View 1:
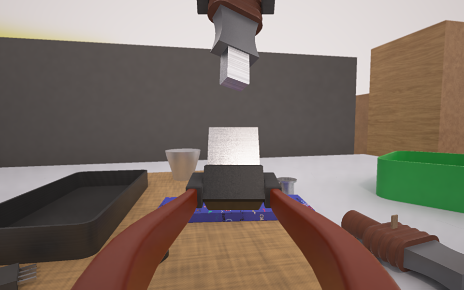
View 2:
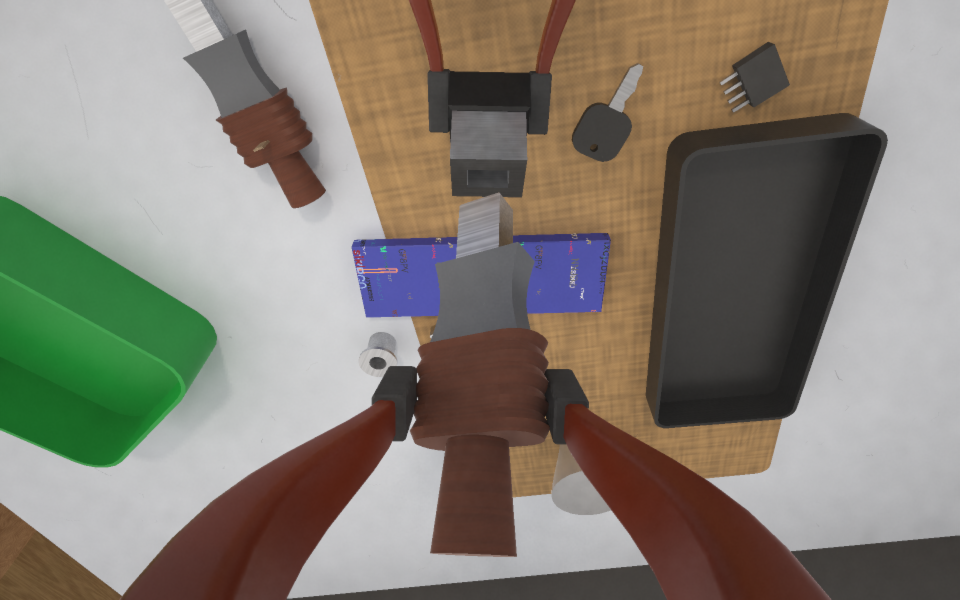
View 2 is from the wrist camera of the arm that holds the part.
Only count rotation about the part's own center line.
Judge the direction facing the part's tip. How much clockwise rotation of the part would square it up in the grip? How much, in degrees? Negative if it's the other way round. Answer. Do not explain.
-29
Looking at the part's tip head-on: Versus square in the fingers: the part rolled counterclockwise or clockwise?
clockwise
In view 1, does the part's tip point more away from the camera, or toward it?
toward
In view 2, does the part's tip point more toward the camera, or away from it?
away
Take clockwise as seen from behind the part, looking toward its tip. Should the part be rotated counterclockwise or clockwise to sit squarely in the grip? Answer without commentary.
clockwise
